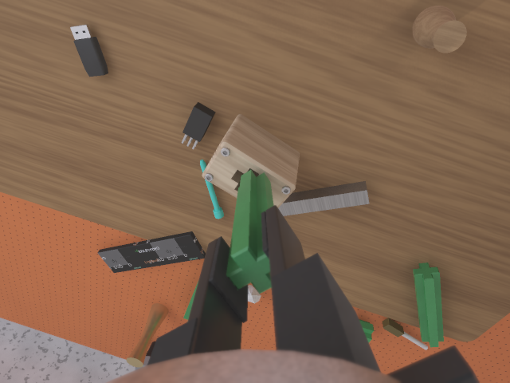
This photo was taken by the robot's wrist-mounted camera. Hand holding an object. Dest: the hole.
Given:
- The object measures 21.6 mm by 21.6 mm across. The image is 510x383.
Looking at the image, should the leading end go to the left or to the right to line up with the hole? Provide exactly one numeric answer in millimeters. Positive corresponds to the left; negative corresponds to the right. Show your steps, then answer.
Leading end at (254, 184), hole at (247, 182)
Gap along the axis ≈ 5.6 mm
Pushed straight in, it lands at (255, 180)
Its miss has a component of 7.0 px to the right
Scale that way ≈ 1.38 px/mm
Offset = 7.0 / 1.38 = 5.1 mm
Answer: 5.1
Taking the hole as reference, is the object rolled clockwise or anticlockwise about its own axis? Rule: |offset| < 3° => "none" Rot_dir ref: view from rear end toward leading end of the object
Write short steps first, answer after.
Across its leading end, its midline runs from (242, 191) to (266, 177)
Matched to the hole, that would run from (246, 195) to (261, 173)
So it's rolled about 25° clockwise
Answer: clockwise
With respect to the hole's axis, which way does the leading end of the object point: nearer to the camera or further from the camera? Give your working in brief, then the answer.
If it were straight, the object would be seen about 35° from end-on
It's seen about 19° from end-on
Its rear end leans 35 - 19 = 16° nearer to the camera, so its leading end points further from the camera
Answer: further
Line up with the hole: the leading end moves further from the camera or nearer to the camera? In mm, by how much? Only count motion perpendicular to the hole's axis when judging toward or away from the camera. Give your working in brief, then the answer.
Leading end at (254, 184), hole at (247, 182)
Gap along the axis ≈ 5.6 mm
Pushed straight in, it lands at (255, 180)
Its miss has a component of 4.7 px nearer to the camera
Scale that way ≈ 1.14 px/mm
Offset = 4.7 / 1.14 = 4.1 mm
Answer: 4.1 mm further
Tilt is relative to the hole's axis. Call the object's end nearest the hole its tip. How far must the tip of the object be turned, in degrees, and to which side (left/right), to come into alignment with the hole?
5 degrees, right
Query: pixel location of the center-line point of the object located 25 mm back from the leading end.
(254, 197)
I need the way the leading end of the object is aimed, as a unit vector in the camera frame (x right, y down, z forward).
[0.00, -0.35, 0.94]
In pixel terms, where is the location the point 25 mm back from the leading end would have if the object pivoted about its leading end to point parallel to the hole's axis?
(247, 205)
